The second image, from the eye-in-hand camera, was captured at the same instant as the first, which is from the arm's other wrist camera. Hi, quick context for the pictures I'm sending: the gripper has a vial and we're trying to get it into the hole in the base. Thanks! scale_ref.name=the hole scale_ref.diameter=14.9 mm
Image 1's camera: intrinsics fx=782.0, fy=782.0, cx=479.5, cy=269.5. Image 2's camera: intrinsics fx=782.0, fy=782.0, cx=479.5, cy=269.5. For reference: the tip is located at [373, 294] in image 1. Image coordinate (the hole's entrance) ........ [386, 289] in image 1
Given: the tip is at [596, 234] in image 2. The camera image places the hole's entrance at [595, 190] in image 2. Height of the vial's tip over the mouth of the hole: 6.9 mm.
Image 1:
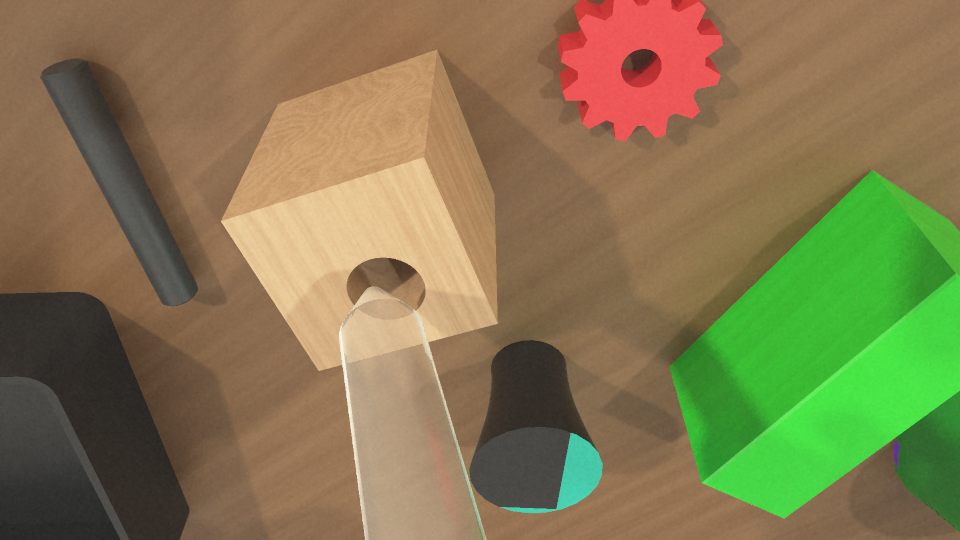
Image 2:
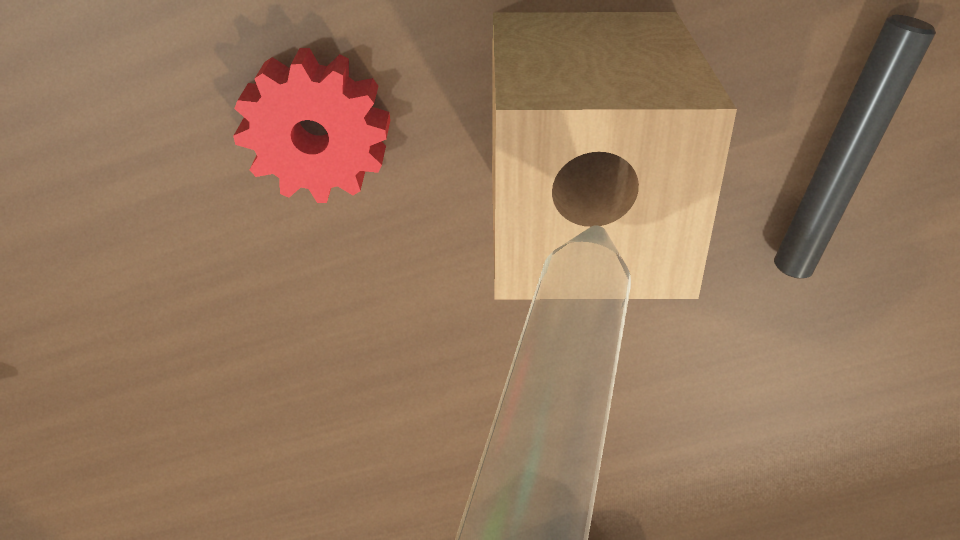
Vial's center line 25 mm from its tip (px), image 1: [391, 380]
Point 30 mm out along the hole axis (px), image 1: [367, 406]
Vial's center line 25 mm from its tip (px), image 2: [573, 330]
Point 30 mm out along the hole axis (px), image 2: [619, 298]
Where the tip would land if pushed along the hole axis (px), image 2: [592, 212]
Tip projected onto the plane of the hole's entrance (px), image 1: [377, 271]
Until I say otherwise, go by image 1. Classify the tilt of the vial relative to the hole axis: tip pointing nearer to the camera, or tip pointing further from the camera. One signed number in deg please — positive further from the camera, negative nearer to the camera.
9
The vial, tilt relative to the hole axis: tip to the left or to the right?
Left
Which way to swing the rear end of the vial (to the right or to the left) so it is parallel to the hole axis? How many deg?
12° left
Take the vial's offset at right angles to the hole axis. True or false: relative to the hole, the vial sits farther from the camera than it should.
False
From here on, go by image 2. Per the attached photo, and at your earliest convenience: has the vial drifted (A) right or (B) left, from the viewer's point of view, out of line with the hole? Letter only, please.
B
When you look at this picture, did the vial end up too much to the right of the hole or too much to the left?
left
